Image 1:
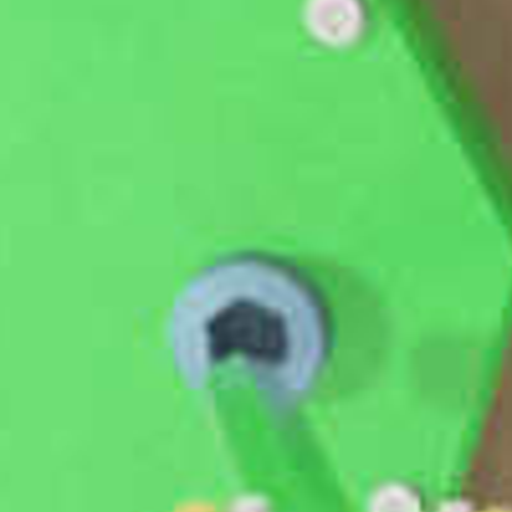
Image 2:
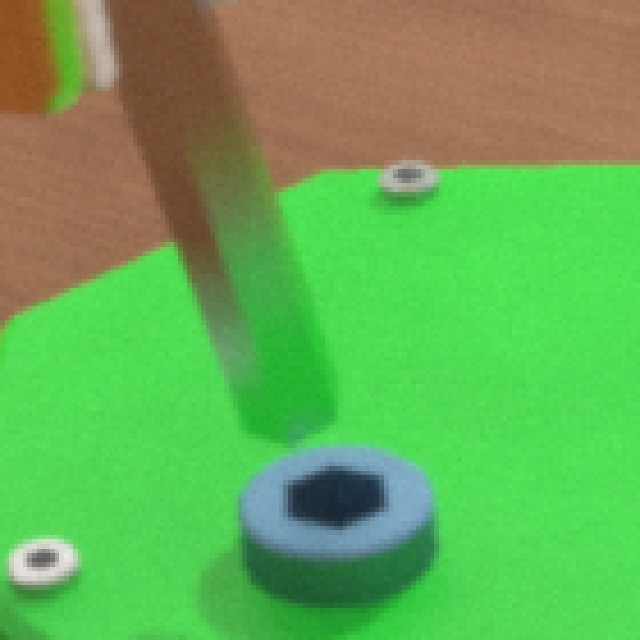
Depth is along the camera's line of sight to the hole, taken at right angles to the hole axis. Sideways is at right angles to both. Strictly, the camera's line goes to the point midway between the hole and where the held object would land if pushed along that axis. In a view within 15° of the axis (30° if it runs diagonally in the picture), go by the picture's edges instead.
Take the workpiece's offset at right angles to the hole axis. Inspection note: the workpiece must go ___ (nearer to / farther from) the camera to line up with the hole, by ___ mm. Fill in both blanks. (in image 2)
Nearer to, 1.1 mm

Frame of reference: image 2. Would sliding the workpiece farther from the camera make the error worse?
Yes

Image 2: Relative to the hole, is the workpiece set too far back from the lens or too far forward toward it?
Too far back from the lens, 1.1 mm.

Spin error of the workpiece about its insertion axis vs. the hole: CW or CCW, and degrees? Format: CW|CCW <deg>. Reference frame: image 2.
CW 6

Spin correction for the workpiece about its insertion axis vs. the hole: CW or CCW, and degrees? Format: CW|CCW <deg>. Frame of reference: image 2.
CCW 6

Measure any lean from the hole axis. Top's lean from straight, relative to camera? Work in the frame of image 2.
14° toward the camera.

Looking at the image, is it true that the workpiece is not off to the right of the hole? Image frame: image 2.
Yes

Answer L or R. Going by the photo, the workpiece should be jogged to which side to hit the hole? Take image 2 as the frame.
R

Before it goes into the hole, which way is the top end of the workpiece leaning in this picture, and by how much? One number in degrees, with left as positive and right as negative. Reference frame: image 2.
10°

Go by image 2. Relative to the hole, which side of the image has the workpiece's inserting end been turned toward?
Right

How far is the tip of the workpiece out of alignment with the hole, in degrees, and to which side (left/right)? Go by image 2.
10 degrees, right
